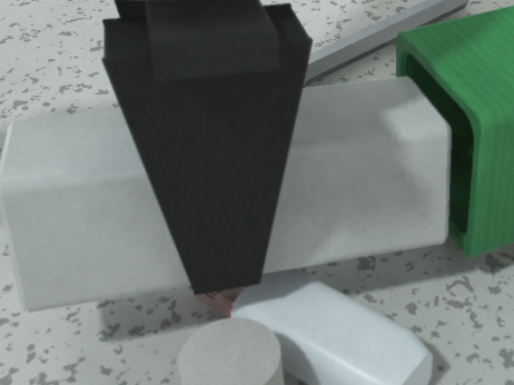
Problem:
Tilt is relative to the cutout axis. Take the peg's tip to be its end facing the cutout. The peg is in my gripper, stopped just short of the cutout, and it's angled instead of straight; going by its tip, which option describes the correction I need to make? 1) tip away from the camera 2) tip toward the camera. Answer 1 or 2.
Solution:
1
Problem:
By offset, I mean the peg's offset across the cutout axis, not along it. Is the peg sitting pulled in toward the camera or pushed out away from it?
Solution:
Pulled in toward the camera, 3.3 mm.
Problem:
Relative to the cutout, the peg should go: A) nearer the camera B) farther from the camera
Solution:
B
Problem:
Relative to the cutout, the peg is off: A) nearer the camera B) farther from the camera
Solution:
A
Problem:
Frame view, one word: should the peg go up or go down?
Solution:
up
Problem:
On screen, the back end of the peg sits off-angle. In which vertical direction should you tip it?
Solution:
Down
